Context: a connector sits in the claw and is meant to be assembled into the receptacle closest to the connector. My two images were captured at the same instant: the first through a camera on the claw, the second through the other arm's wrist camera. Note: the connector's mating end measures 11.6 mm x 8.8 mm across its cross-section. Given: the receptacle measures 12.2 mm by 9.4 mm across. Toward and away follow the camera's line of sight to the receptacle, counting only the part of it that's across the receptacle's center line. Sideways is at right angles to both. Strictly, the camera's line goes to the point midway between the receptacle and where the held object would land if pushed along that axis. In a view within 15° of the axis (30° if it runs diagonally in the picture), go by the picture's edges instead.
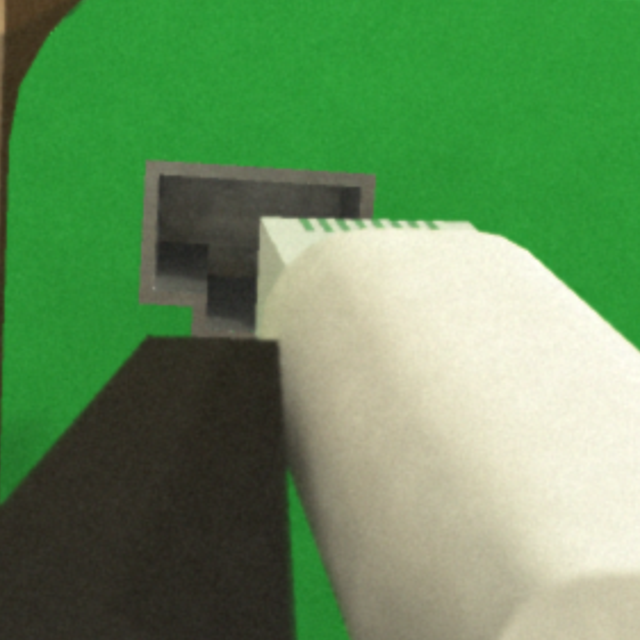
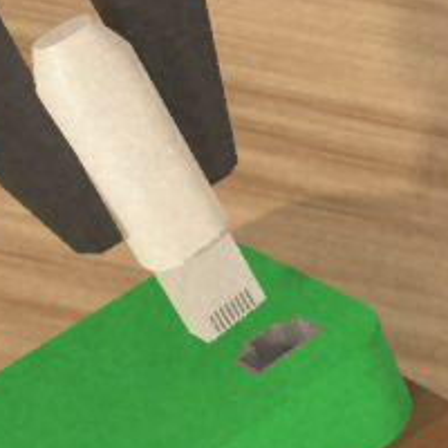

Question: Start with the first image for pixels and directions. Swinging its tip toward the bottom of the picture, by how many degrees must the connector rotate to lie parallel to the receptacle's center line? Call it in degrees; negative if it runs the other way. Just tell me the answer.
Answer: +1

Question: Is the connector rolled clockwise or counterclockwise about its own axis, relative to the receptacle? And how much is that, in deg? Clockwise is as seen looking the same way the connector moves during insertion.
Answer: counterclockwise, 1°

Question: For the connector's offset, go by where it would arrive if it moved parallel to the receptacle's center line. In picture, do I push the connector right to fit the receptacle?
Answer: No

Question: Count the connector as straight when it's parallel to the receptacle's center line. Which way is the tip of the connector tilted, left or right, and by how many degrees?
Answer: Left, 5 degrees
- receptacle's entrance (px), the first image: (256, 239)
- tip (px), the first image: (360, 277)
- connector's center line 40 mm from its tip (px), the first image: (534, 532)
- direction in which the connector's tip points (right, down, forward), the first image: [-0.11, -0.28, 0.95]
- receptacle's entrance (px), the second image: (278, 344)
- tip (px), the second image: (228, 316)
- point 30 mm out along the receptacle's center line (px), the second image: (208, 190)
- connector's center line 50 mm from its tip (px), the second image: (72, 50)
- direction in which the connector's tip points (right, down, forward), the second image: [0.37, 0.80, 0.47]
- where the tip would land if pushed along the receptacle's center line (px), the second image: (251, 364)
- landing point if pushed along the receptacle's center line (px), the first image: (349, 242)
